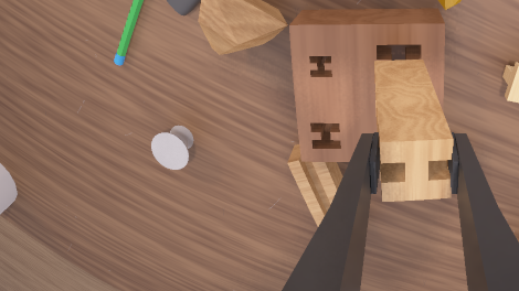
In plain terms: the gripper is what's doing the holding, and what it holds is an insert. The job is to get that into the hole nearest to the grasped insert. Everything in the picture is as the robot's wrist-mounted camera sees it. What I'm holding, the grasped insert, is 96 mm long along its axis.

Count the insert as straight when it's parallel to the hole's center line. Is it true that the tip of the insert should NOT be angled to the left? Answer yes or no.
yes
